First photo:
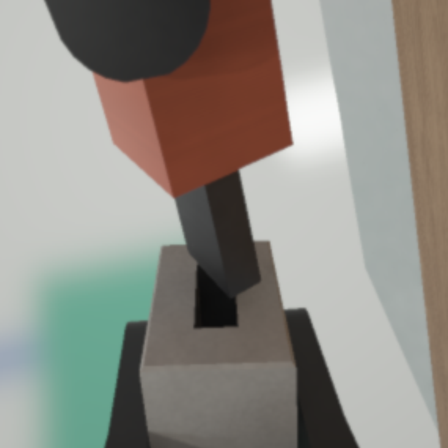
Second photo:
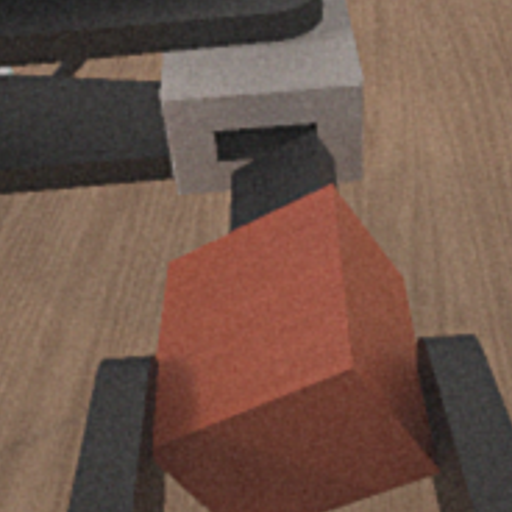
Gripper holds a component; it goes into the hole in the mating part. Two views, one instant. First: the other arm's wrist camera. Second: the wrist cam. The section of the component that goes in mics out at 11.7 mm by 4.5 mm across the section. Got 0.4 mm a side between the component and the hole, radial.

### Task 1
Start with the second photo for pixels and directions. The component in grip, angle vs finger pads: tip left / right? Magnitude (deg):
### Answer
Right, 2.5°
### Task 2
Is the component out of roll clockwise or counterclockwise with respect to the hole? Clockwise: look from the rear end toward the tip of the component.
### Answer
Counterclockwise
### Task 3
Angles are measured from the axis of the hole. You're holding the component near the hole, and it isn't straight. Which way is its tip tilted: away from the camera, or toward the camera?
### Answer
away
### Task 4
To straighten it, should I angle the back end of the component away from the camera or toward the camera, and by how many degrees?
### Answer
Away from the camera, 7.5 degrees
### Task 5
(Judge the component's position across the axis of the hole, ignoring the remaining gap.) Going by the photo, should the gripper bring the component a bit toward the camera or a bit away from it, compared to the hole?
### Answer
A bit toward the camera, 1 mm.
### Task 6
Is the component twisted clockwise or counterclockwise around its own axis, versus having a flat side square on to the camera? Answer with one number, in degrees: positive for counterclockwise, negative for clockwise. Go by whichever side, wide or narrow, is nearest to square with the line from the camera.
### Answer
30.3
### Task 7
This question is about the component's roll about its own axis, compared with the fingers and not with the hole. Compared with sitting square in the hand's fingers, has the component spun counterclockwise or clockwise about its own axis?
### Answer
Counterclockwise
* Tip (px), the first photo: (222, 267)
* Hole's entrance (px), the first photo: (215, 292)
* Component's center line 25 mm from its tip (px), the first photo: (181, 90)
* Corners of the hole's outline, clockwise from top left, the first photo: (196, 264), (233, 262), (238, 327), (193, 328)
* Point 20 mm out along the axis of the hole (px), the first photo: (204, 150)
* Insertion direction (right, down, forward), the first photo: [0.08, 0.95, 0.31]
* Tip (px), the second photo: (282, 162)
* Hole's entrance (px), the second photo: (266, 142)
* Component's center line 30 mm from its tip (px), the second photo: (289, 363)
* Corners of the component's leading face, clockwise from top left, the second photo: (234, 169), (312, 130), (331, 155), (253, 193)
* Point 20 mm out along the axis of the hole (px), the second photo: (276, 274)
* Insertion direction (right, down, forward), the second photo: [-0.01, -0.60, 0.80]
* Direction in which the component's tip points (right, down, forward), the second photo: [0.04, -0.50, 0.86]
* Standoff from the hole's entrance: 2 mm
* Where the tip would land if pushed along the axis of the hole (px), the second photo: (281, 148)
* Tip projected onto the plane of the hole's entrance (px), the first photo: (224, 283)
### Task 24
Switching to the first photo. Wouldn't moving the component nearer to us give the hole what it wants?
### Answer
Yes
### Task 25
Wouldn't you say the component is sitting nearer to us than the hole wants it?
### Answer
No
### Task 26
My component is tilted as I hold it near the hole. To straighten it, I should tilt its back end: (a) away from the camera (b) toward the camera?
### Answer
a
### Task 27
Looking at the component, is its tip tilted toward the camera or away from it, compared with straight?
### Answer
away
